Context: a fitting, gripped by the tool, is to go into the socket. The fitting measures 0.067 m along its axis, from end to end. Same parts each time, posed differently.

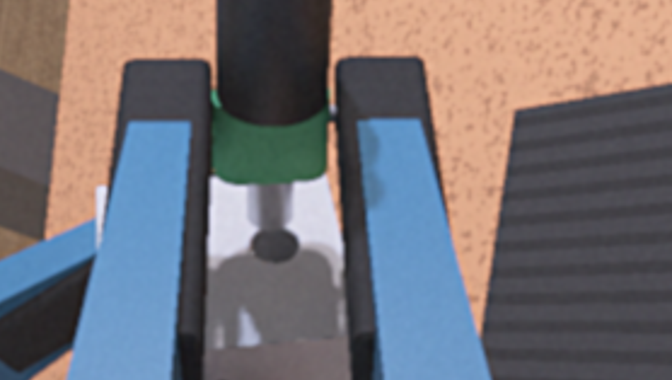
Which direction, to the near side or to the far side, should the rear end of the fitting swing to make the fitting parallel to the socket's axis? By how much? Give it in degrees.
4° to the near side
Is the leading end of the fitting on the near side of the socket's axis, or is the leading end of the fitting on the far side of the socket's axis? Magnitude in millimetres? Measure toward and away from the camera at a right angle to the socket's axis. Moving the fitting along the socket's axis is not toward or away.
1.9 mm to the far side
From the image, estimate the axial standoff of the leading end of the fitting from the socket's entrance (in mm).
3.1

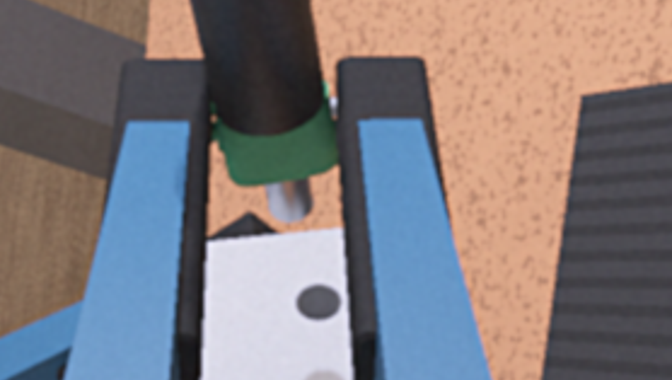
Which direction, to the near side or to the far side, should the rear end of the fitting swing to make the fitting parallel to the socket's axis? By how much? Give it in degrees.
0°
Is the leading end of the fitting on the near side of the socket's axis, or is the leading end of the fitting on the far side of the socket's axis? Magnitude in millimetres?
2.1 mm to the near side
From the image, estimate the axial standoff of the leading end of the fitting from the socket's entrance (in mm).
21.8

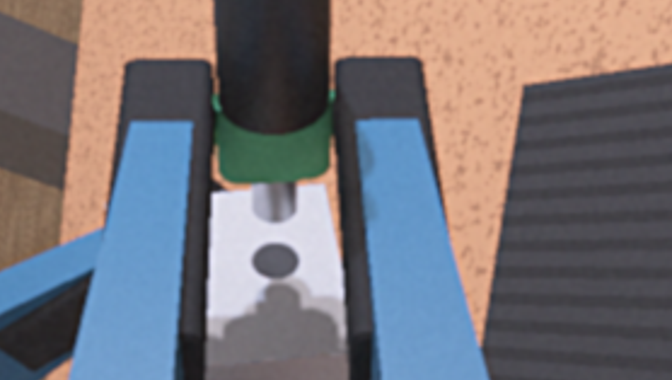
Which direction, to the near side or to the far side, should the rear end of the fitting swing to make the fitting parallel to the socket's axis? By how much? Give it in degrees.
0°
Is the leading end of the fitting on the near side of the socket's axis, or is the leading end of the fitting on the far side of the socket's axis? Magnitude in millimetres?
0.0 mm
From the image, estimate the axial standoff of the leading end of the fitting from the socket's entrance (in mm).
10.0

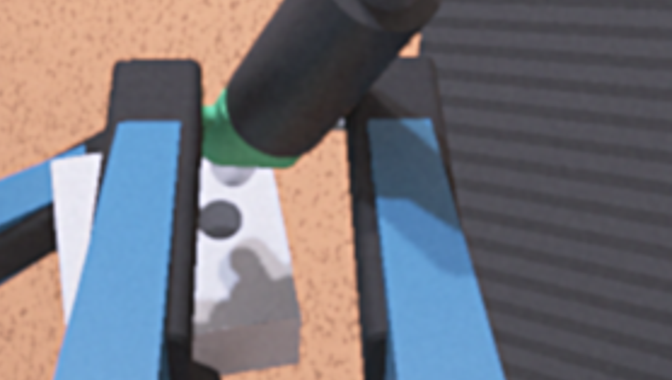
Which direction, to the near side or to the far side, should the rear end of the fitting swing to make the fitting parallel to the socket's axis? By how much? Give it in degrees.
7° to the far side
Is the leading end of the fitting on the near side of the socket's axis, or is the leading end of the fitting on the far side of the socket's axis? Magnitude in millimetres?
1.1 mm to the far side
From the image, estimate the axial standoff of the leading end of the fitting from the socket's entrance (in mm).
12.2

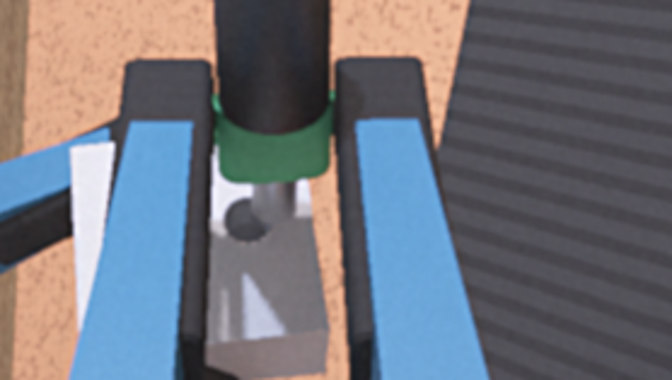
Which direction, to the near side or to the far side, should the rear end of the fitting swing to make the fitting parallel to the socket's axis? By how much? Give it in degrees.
18° to the near side
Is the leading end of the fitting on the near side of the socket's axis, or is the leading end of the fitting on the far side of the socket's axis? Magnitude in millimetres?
0.4 mm to the far side
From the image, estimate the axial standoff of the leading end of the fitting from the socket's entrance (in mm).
2.7

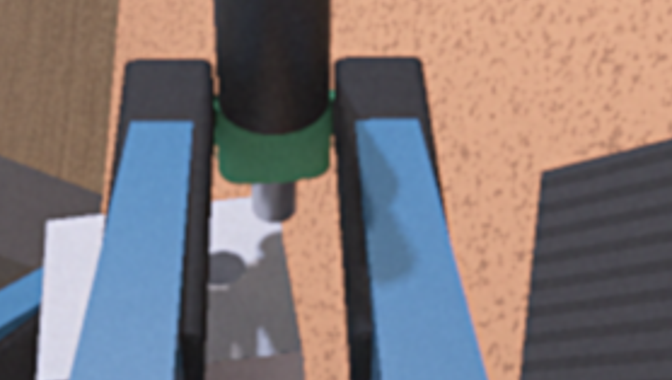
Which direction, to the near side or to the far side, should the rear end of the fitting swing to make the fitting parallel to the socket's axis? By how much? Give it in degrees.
7° to the far side
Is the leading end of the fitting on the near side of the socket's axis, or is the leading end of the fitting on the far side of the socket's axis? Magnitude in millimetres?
5.7 mm to the far side
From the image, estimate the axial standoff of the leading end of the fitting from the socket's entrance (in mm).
4.0
